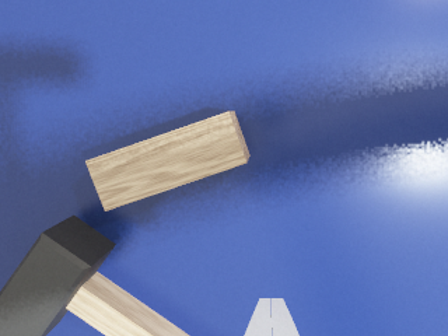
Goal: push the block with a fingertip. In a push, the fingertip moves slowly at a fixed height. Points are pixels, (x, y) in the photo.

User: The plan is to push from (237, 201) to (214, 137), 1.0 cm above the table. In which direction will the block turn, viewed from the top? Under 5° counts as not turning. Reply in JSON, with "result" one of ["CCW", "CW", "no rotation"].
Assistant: {"result": "CCW"}
